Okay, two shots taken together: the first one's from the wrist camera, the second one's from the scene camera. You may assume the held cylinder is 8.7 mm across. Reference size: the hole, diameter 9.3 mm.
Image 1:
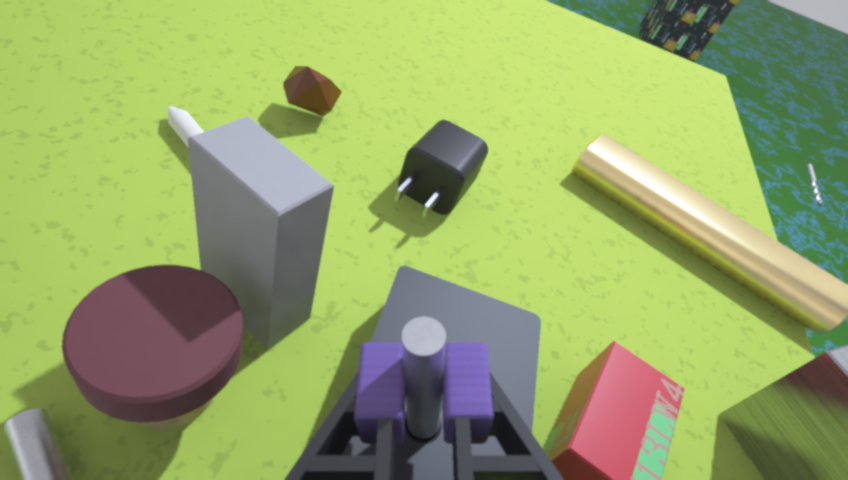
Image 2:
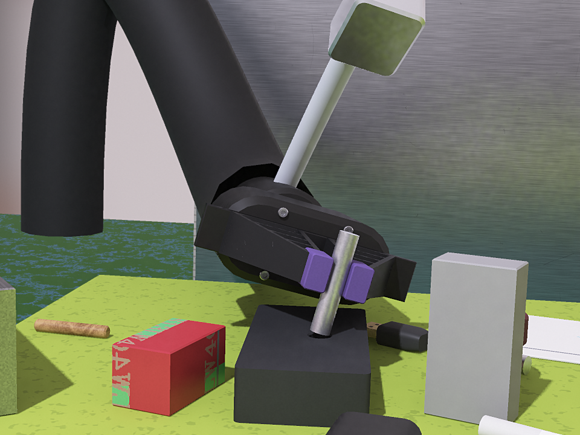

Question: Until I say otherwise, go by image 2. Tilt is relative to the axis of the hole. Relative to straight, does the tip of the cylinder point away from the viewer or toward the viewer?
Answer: toward
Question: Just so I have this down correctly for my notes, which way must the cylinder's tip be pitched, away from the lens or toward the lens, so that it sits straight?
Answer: Away
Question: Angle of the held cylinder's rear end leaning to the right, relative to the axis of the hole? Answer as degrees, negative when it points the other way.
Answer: 15
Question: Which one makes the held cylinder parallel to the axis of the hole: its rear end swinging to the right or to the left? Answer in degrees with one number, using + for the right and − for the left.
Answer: -15
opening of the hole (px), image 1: (422, 423)
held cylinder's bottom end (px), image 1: (423, 421)
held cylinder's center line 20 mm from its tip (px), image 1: (423, 388)
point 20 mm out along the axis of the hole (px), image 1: (444, 390)
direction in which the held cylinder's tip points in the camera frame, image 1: [0.00, 0.65, 0.76]
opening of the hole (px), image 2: (319, 335)
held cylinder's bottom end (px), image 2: (319, 332)
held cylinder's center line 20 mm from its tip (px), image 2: (333, 287)
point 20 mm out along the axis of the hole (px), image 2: (321, 288)
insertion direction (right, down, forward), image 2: [-0.03, 0.99, 0.14]
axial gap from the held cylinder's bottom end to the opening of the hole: 0.13 cm
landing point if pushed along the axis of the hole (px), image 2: (319, 335)
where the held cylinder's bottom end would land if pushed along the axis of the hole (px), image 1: (422, 423)
